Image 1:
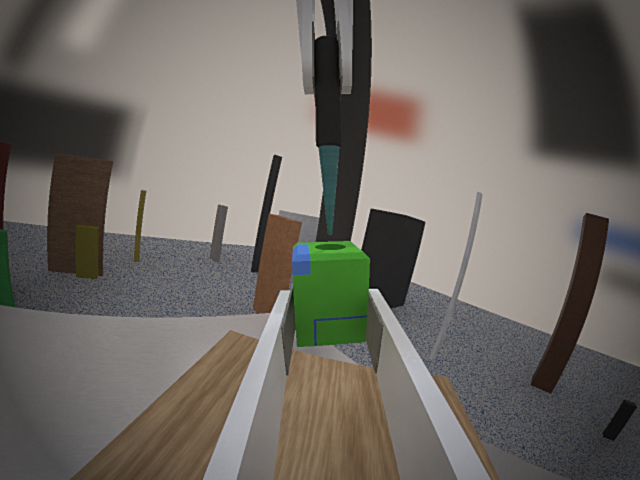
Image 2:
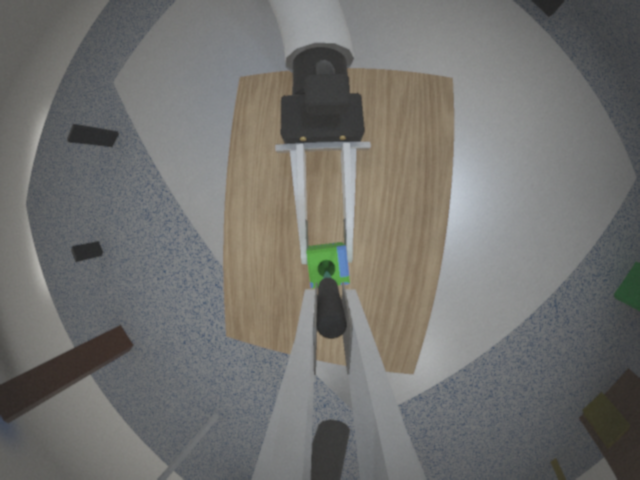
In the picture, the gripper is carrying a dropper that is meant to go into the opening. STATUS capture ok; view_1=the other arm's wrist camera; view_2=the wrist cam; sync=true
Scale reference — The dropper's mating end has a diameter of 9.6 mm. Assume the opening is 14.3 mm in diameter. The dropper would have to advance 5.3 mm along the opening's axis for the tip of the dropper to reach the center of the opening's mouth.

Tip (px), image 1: [330, 234]
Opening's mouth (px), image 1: [330, 246]
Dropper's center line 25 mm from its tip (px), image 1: [329, 180]
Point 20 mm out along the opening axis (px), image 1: [329, 202]
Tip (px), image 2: [326, 272]
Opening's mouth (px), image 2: [326, 268]
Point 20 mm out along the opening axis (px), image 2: [327, 274]
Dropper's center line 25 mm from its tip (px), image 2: [327, 280]
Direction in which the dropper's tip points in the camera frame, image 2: [0.01, -0.08, 1.00]
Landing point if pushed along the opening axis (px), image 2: [326, 271]
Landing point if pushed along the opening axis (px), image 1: [330, 246]

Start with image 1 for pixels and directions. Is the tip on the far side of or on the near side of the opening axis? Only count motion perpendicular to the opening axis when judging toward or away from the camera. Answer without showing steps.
Far side

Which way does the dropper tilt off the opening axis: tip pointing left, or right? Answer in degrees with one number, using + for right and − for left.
0.0

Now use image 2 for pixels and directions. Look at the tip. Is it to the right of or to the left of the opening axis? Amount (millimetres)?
0 mm
